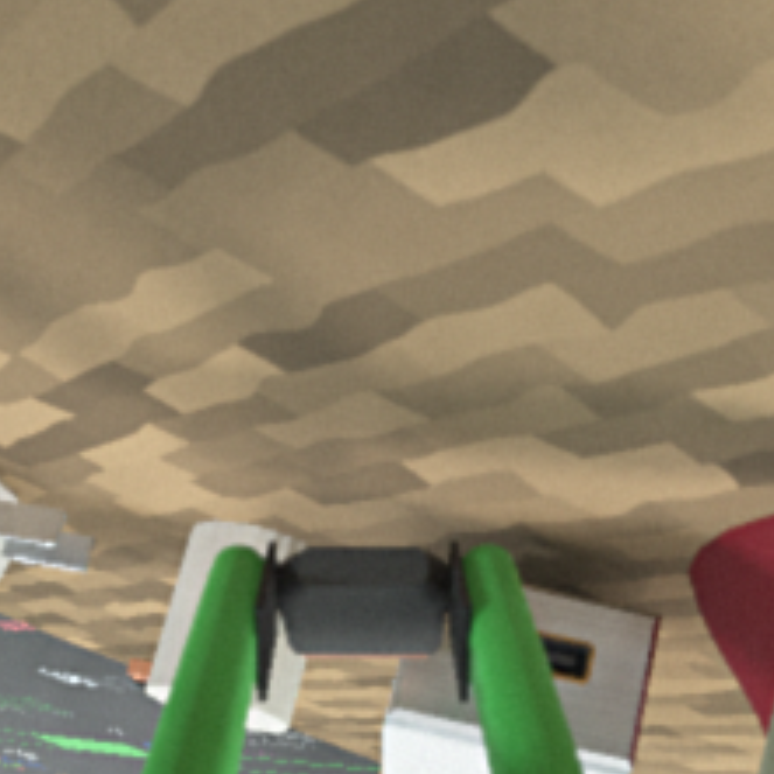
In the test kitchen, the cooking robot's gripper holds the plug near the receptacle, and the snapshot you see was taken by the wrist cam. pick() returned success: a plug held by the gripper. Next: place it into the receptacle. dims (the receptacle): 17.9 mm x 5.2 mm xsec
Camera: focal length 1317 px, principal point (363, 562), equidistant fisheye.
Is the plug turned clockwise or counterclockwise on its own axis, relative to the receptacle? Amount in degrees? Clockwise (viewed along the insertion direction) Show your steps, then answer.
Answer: Across its tip, its midline runs from (303, 643) to (427, 643)
Matched to the receptacle, that would run from (305, 629) to (425, 657)
So it's rolled about 14° counterclockwise
=> 14° counterclockwise
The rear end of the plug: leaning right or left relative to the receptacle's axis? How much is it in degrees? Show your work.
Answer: Tip at (365, 643)
30 mm back along its center line: (362, 576)
If it were straight, that would be at (361, 580)
The difference has a component of 1.2 px right
At about 8.51 px/mm, that's 1.2 / 8.51 = 0.1 mm
Its rear end leans asin(0.1 / 30) = 0° that way
=> 0°
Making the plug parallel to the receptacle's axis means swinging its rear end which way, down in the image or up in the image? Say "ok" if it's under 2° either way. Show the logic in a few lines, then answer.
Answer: Tip at (365, 643)
30 mm back along its center line: (362, 576)
If it were straight, that would be at (361, 580)
The difference has a component of 3.8 px up in the image
At about 8.14 px/mm, that's 3.8 / 8.14 = 0.5 mm
Its rear end leans asin(0.5 / 30) = 1° that way, so its tip points down in the image
=> ok
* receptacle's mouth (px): (528, 650)
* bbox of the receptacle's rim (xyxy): [463, 619, 592, 681]
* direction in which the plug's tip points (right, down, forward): [0.01, 0.32, 0.95]
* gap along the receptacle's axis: 4.0 mm
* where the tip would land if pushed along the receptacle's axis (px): (365, 650)
